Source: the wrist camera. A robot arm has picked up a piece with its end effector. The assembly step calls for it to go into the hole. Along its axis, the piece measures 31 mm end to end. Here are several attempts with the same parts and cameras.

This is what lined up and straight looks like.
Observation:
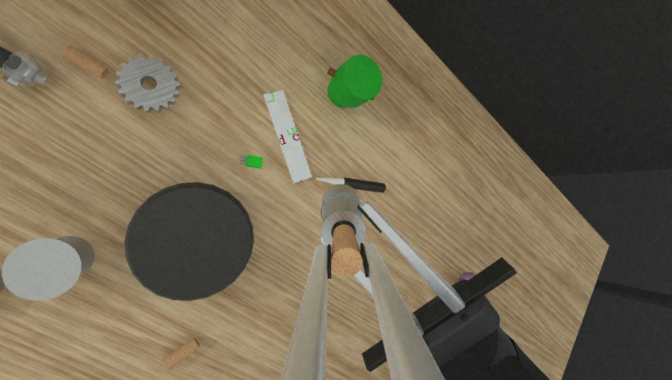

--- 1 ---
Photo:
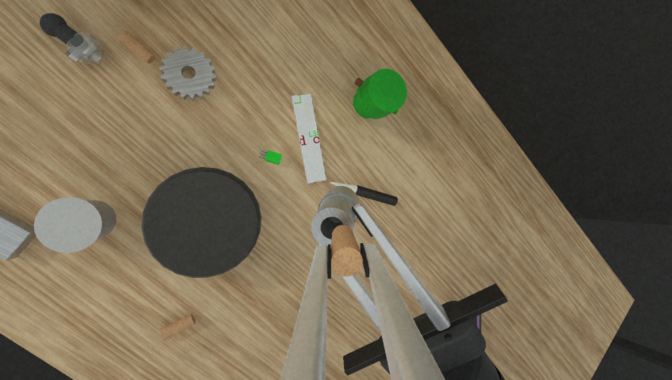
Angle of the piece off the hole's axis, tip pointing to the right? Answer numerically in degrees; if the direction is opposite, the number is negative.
-8

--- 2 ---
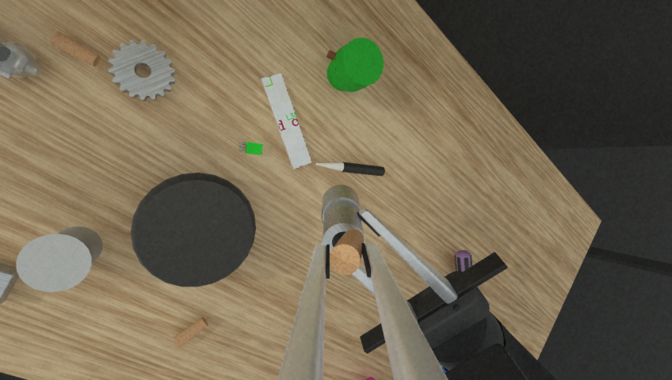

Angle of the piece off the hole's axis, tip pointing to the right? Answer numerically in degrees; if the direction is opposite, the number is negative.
9

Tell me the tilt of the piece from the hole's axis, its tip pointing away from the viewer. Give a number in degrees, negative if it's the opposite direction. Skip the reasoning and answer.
15
